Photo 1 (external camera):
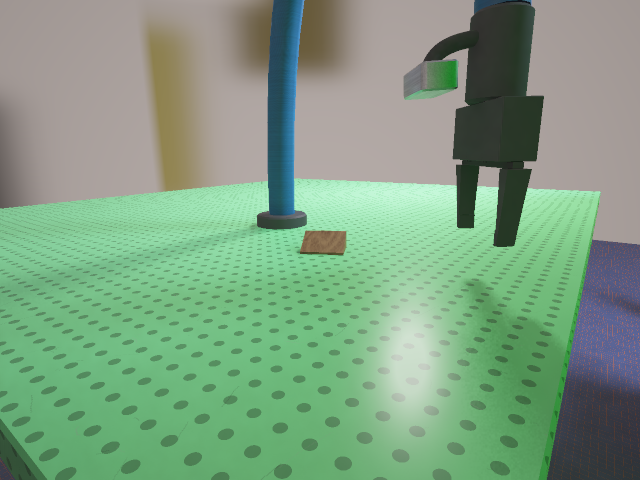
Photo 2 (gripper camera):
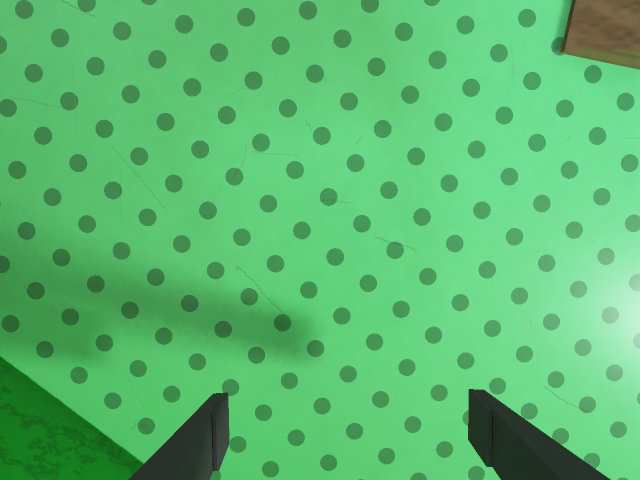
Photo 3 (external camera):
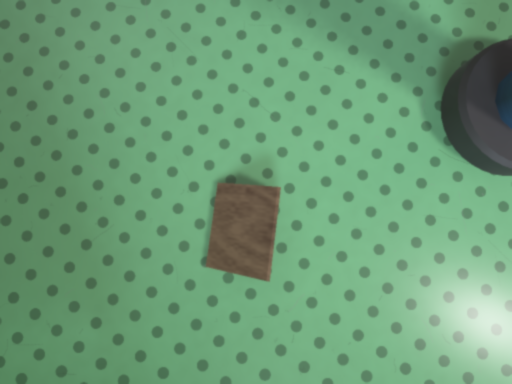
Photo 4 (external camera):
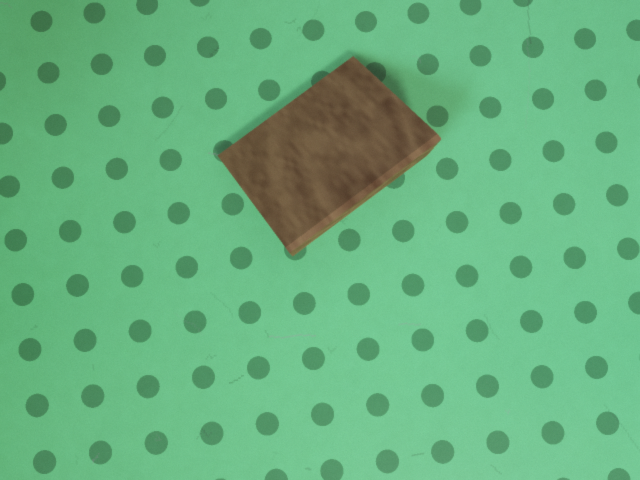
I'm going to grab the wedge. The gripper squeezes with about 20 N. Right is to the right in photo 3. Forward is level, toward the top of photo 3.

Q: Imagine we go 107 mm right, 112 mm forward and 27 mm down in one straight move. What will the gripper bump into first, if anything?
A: Nothing
